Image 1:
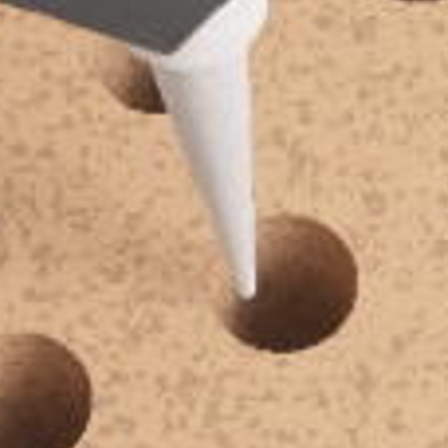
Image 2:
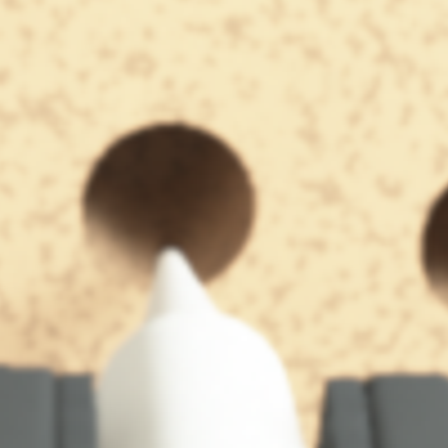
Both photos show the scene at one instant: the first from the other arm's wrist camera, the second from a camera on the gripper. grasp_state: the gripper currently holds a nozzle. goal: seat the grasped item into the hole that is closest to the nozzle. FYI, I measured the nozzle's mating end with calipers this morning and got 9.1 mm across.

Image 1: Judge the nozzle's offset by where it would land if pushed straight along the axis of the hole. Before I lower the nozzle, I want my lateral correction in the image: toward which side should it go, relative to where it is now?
The right.
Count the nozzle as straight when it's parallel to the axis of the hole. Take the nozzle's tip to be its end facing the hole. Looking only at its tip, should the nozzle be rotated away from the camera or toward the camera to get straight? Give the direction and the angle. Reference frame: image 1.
Away from the camera, 2°
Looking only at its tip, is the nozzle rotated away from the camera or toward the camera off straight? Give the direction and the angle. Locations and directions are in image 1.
Toward the camera, 2°
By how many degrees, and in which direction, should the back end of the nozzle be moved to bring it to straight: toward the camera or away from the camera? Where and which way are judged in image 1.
2°, toward the camera
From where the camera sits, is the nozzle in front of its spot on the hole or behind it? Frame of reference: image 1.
in front
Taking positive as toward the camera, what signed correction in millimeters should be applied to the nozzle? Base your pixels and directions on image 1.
-1.4 mm
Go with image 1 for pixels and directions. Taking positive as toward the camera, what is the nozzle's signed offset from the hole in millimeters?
+1.4 mm
